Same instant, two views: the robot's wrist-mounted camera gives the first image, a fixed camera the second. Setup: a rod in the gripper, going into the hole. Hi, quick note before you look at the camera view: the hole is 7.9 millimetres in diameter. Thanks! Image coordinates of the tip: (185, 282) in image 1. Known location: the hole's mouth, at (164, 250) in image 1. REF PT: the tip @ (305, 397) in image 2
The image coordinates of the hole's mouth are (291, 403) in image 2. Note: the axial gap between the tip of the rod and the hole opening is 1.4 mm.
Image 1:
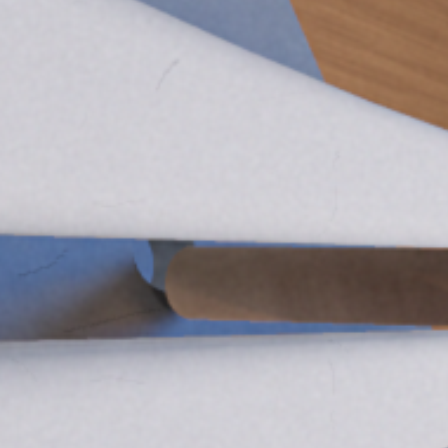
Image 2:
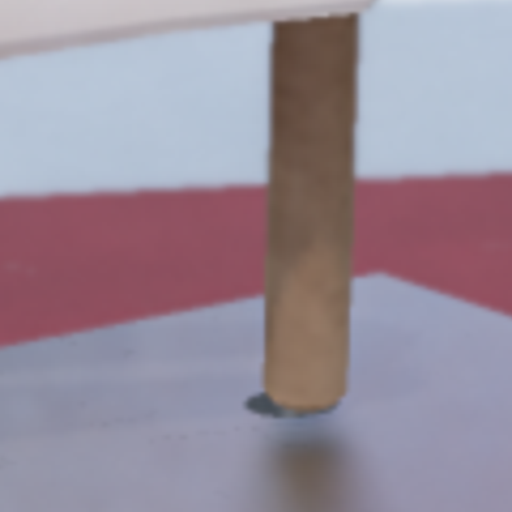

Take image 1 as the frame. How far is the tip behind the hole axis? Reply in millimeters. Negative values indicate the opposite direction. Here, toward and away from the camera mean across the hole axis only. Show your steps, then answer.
Image 1: tip at (185, 282), hole at (164, 250)
Image 2: tip at (305, 397), hole at (291, 403)
Let g be the gap along the axis, d the offset away from image 1's camera, and s the offset downward in image 1
s ≈ 3.4 mm
In image 1 it looks 1.1 mm out along the axis: 0.71 g + 0.7 d - 0.01 s = 1.1
In image 2 it looks 1.1 mm across the axis (right is positive): 0.95 d + 0.31 s = 1.1
Solving: g = 1.5 mm, d = 0.0 mm
Final answer: 0.0

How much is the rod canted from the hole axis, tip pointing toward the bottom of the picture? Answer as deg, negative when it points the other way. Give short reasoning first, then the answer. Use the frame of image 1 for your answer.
Tip at (185, 282)
20 mm back along its center line: (355, 285)
If it were straight, that would be at (351, 249)
The difference has a component of 36.2 px toward the bottom of the picture
At about 11.13 px/mm, that's 36.2 / 11.13 = 3.3 mm
Its tail end leans asin(3.3 / 20) = 9° that way, so its tip points toward the top of the picture
Final answer: -9
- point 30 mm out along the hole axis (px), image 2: (285, 41)
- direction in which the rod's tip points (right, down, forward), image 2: [-0.01, 0.88, 0.48]
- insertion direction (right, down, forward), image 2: [0.02, 0.94, 0.33]
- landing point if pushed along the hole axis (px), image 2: (305, 414)
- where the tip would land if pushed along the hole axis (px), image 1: (173, 285)
